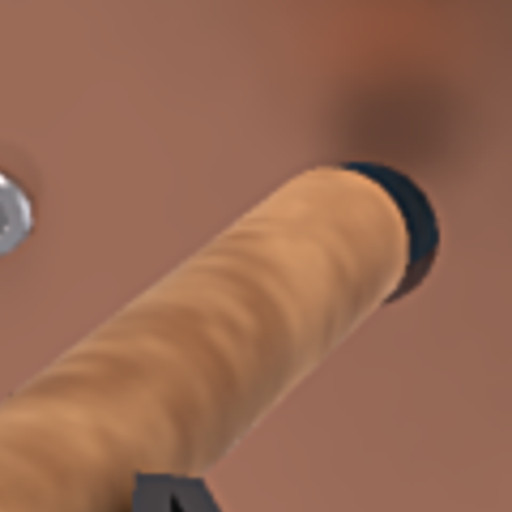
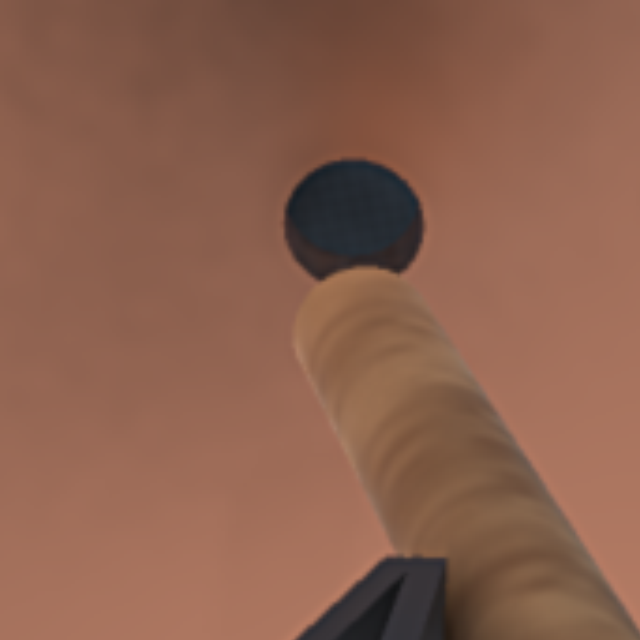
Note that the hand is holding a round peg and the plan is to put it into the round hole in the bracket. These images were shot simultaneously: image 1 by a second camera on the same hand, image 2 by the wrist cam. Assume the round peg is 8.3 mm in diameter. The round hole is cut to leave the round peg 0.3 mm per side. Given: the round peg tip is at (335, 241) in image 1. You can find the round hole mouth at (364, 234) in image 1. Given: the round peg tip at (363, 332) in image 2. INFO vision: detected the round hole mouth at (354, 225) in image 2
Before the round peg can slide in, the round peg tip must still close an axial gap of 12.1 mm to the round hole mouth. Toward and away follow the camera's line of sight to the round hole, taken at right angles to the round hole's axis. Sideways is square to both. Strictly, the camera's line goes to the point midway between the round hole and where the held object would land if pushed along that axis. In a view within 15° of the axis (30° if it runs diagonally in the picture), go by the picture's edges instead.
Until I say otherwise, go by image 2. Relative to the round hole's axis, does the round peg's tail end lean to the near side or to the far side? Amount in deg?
far side, 1°
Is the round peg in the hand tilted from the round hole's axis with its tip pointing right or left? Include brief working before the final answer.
Tip at (363, 332)
30 mm back along its center line: (473, 525)
If it were straight, that would be at (377, 526)
The difference has a component of 95.9 px right
At about 19.97 px/mm, that's 95.9 / 19.97 = 4.8 mm
Its tail end leans asin(4.8 / 30) = 9° that way, so its tip points left
=> left
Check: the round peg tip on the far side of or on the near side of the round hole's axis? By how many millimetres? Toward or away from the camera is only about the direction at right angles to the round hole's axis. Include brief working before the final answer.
Image 2: tip at (363, 332), round hole at (354, 225)
Image 1: tip at (335, 241), round hole at (364, 234)
Let g be the gap along the axis, d the offset away from image 2's camera, and s the offset to the right in image 2
s ≈ 0.0 mm
In image 2 it looks 6.5 mm out along the axis: 0.29 g + 0.96 d = 6.5
In image 1 it looks 1.0 mm out along the axis: 0.31 g - 0.87 d + 0.38 s = 1.0
Solving: g = 12.0 mm, d = 3.1 mm
=> far side, 3.1 mm
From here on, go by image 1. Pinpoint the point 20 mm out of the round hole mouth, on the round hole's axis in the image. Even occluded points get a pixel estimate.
(314, 341)
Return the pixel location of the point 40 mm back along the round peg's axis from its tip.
(56, 483)
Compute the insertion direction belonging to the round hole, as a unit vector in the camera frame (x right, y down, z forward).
[0.10, -0.32, 0.94]
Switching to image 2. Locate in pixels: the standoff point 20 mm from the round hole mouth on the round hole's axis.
(361, 326)
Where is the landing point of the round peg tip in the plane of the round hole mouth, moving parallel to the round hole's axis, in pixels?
(358, 271)
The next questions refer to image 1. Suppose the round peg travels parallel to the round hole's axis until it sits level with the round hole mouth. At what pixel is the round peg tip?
(364, 183)
